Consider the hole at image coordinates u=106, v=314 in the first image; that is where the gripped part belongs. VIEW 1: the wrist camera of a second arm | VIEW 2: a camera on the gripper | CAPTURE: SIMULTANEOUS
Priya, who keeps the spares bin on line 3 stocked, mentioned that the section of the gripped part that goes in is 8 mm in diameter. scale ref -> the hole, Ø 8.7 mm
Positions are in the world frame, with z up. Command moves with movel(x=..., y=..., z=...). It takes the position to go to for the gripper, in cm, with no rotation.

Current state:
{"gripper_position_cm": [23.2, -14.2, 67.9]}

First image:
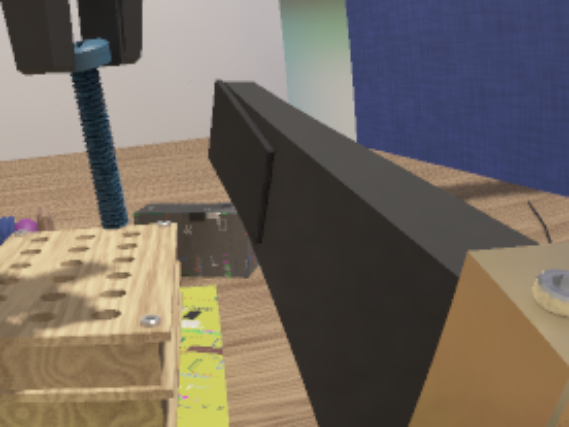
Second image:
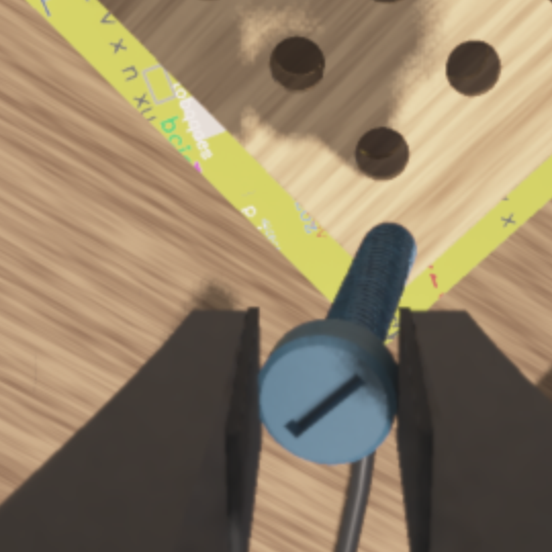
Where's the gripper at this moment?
[23.2, -14.2, 67.9]
